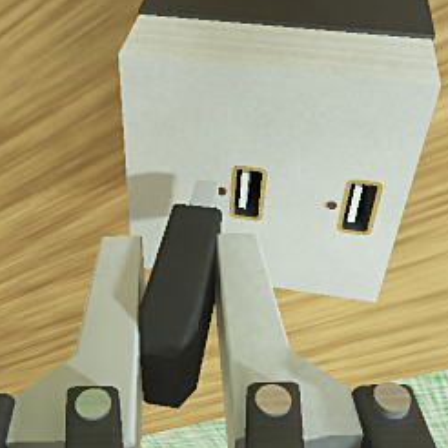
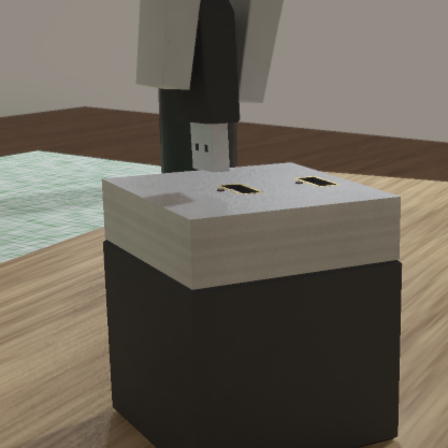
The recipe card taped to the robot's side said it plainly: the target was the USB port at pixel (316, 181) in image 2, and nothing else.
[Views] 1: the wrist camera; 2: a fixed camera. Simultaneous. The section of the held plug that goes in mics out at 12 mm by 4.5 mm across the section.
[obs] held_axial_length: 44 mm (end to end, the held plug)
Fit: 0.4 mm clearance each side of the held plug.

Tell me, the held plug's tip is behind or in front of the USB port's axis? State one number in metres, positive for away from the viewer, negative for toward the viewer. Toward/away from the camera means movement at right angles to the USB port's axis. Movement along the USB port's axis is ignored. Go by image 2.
-0.0131
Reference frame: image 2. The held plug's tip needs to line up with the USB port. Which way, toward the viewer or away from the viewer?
away
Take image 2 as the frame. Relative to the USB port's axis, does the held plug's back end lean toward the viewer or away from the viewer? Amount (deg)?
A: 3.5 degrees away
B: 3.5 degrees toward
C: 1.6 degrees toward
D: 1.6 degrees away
A
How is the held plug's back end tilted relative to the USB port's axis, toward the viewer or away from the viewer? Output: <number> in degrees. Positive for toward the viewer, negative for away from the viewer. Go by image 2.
-3.5
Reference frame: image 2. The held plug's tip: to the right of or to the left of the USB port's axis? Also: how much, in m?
left, 0.0271 m
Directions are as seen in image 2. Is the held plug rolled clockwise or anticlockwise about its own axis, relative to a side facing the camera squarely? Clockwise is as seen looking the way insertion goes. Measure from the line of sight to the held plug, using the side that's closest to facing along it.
anticlockwise
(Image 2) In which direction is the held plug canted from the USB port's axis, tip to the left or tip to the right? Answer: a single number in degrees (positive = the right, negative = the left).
2.0
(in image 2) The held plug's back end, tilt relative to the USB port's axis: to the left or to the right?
left
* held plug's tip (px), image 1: [207, 203]
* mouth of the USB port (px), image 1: [359, 208]
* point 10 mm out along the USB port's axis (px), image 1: [359, 242]
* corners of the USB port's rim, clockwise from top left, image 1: [351, 182], [378, 185], [366, 232], [341, 228]
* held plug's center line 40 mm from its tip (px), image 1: [166, 359]
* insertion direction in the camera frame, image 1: [0.20, -0.64, 0.74]
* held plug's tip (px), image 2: [211, 169]
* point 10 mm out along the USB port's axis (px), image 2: [316, 144]
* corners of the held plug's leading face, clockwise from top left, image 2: [192, 168], [208, 167], [230, 171], [213, 172]
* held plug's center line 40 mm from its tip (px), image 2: [201, 4]
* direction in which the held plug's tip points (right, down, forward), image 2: [0.02, 0.97, 0.24]
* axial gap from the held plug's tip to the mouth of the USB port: 0.0054 m
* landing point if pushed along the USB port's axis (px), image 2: [211, 191]
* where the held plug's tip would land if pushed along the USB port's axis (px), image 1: [211, 186]
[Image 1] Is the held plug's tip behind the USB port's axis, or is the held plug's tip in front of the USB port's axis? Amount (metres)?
in front, 0.0012 m
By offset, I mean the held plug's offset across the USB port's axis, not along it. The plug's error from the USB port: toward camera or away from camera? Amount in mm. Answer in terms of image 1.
Toward camera, 1.2 mm.
